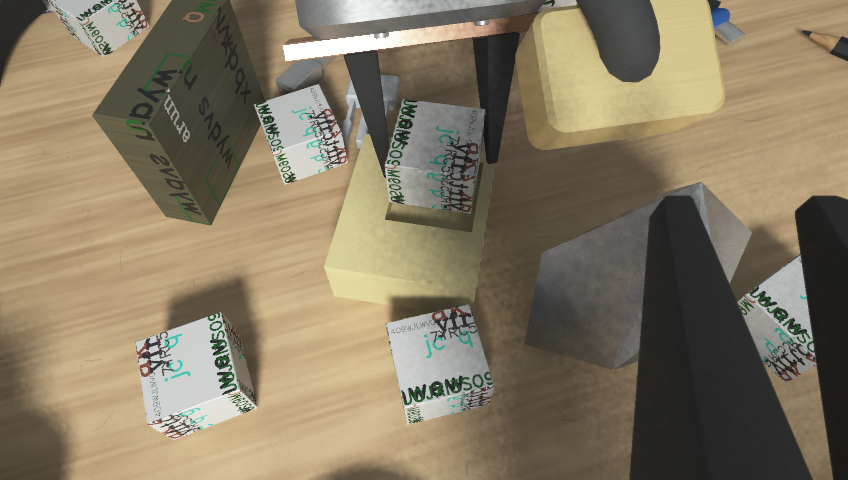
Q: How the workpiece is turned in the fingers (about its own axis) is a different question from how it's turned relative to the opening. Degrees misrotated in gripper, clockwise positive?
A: +19°
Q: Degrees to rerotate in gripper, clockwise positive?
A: -19°
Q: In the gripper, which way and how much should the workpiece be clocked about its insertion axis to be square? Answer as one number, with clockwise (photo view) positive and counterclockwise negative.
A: -19°
